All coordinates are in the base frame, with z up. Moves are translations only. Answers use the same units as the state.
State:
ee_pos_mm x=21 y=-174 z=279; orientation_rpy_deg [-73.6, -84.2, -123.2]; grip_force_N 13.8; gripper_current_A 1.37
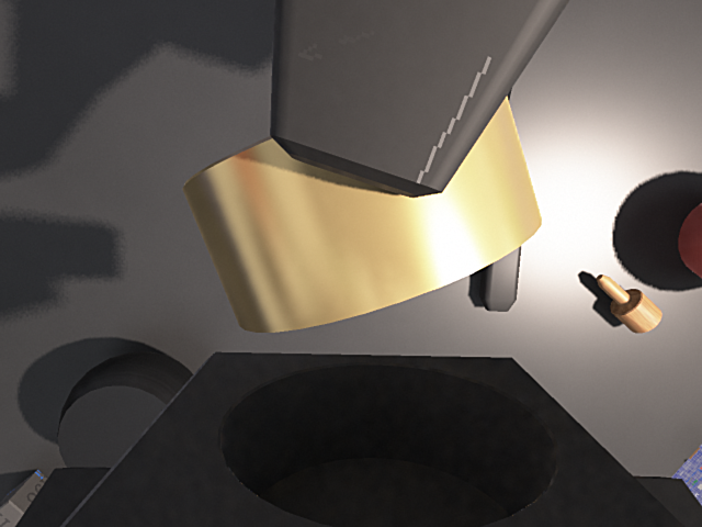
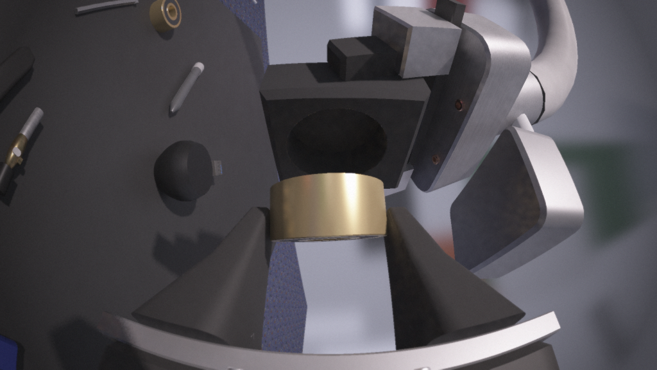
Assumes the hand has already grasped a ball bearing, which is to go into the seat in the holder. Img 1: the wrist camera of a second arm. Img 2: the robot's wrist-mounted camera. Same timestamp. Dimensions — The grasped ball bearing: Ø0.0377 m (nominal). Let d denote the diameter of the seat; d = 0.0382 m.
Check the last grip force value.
13.8 N
